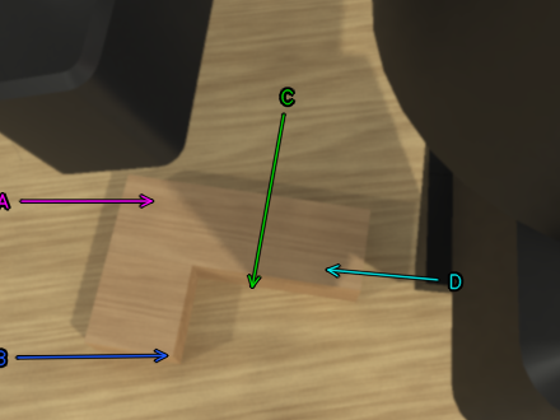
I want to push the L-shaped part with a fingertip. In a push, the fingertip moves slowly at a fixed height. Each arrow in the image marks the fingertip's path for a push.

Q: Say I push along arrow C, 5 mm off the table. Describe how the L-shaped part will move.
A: It slides, and turns clockwise by about 20° (seen from above).

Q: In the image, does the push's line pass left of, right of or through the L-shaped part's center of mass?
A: Right of it

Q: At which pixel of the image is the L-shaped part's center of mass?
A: [217, 256]

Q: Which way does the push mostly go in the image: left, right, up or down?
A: down

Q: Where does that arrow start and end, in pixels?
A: From [283, 114] to [252, 286]
